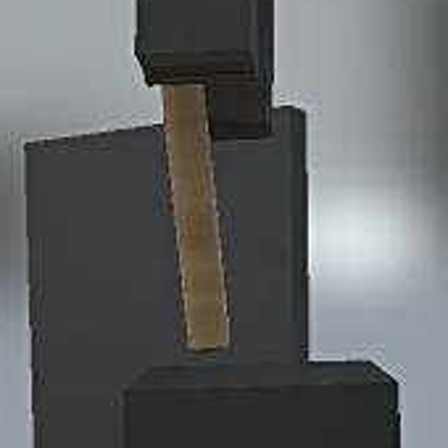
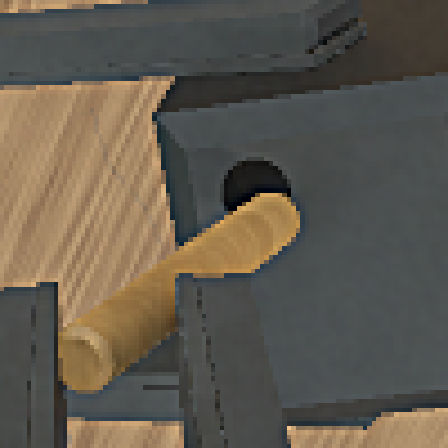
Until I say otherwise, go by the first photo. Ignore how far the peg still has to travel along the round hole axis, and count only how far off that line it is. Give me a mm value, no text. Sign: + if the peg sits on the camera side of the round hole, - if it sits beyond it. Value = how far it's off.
-1.4

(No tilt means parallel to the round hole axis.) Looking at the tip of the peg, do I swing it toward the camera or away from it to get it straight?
Toward

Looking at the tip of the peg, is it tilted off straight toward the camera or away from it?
Away

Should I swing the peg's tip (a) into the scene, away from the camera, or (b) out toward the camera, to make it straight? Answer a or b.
b

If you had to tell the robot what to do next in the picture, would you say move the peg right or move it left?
I'd say move it left.

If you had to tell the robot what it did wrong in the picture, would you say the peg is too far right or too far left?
I'd say it's too far right.

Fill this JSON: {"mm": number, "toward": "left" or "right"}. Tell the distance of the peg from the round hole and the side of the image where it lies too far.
{"mm": 1.5, "toward": "right"}

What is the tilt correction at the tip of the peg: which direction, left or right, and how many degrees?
Left, 4°

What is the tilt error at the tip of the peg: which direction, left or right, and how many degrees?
Right, 4°
